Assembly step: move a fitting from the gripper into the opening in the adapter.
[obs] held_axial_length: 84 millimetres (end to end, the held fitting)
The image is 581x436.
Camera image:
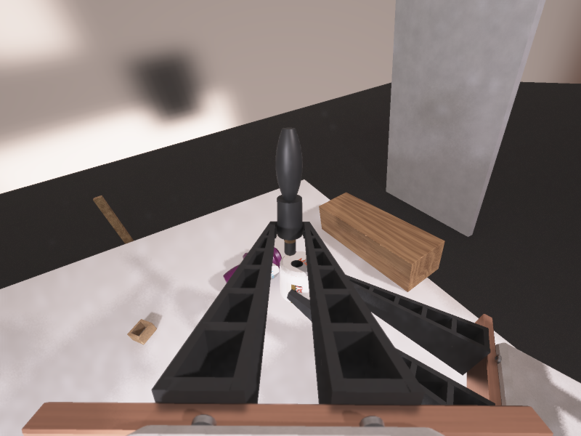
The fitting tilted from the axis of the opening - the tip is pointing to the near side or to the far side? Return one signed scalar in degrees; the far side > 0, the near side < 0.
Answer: 2
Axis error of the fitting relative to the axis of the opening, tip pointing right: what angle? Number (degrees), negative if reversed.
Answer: 1
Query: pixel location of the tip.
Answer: (290, 252)
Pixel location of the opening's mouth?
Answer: (296, 263)
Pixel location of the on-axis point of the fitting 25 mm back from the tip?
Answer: (289, 221)
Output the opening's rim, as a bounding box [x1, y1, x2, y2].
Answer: [291, 260, 302, 267]
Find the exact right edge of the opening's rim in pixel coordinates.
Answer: (302, 263)
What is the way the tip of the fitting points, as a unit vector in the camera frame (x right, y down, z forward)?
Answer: [0.01, 0.89, 0.45]
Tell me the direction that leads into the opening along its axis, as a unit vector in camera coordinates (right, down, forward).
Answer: [-0.01, 0.90, 0.43]
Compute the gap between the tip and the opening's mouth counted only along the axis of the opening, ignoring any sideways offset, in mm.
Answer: 9.5
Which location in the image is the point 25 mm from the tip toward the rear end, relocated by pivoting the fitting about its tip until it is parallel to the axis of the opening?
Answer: (290, 220)
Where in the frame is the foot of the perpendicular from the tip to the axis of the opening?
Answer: (297, 252)
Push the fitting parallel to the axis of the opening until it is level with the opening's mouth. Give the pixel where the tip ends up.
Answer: (290, 263)
